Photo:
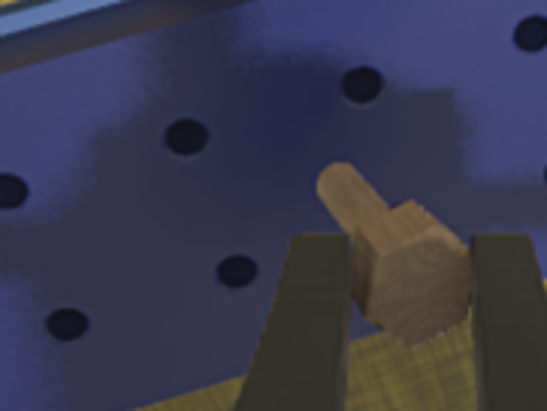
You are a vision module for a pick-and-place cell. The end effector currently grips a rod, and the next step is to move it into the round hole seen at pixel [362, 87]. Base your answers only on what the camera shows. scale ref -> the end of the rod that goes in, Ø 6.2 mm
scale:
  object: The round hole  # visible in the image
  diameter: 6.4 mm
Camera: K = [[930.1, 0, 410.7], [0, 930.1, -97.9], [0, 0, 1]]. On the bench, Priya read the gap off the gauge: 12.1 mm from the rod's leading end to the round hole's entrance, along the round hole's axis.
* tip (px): x=338, y=184
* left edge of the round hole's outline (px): x=342, y=91
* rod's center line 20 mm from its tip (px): x=383, y=240
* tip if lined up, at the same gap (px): x=371, y=128
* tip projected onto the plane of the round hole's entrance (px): x=332, y=139

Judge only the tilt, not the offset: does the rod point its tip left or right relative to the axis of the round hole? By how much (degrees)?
14° left

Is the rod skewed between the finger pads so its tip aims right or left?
left

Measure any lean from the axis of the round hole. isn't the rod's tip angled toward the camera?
no

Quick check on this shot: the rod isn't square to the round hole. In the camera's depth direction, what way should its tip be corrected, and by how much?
Toward the camera, 11°

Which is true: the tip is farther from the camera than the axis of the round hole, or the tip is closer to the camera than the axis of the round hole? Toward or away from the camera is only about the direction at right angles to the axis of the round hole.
farther

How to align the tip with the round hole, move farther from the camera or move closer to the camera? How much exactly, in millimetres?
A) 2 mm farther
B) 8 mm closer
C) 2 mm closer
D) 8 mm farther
B

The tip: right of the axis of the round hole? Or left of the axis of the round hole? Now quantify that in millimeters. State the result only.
6 mm left

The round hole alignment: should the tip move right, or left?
right
